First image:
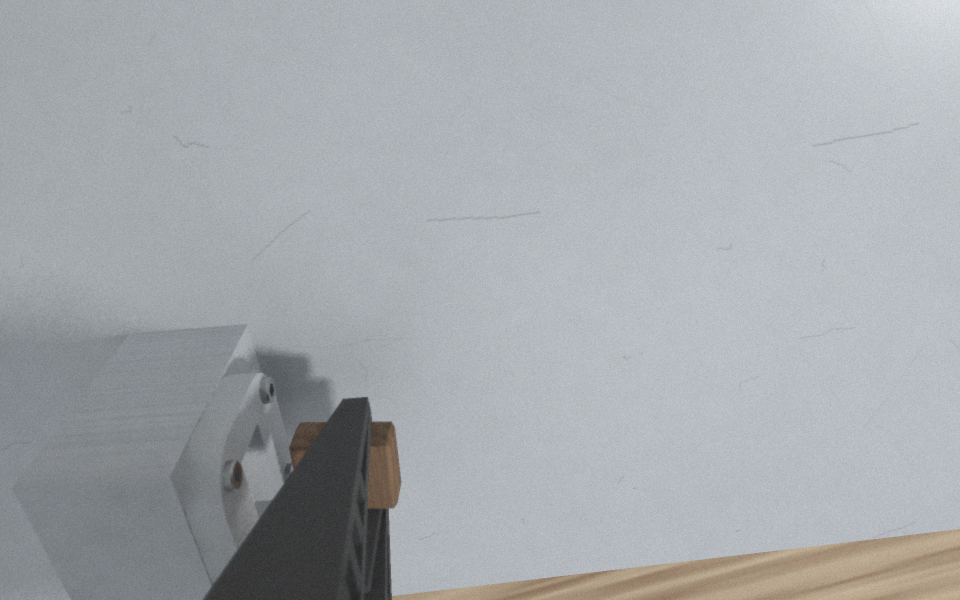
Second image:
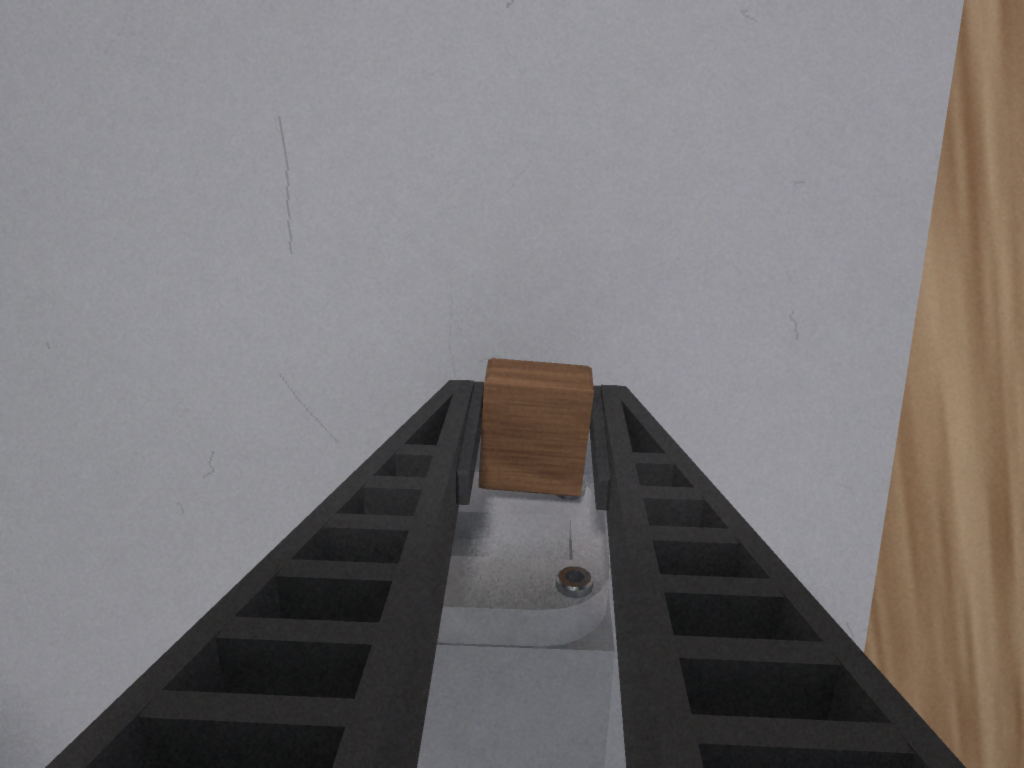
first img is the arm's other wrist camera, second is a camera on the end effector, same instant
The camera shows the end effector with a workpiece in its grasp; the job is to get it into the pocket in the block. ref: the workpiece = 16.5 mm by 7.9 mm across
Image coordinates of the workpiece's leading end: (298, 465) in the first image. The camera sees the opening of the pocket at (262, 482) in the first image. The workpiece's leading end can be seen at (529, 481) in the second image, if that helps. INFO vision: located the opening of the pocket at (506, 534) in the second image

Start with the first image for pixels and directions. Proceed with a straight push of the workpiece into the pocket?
Not yet. Tilt the workpiece's tail end 4° up in the image, pivoting on its leading end. Shift the workpiece 2.8 mm down in the image and 8.4 mm closer to the camera. Then slide it straight in.

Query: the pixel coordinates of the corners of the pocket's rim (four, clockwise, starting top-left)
(257, 422), (280, 499), (266, 542), (241, 463)

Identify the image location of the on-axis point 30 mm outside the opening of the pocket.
(413, 471)

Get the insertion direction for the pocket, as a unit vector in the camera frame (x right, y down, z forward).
[-1.00, 0.08, 0.04]

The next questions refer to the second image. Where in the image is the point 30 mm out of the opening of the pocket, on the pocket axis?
(509, 361)

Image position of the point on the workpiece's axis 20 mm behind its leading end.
(539, 373)

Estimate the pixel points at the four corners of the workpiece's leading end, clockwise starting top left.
(486, 467), (574, 474), (575, 496), (483, 489)

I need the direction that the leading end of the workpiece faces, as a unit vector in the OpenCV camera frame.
[-0.07, 0.89, 0.45]

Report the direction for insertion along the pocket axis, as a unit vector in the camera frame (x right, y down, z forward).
[-0.02, 0.91, 0.42]

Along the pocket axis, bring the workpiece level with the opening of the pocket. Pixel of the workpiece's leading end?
(529, 506)

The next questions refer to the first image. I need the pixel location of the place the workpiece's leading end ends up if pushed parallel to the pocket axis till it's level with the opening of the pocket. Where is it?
(275, 467)
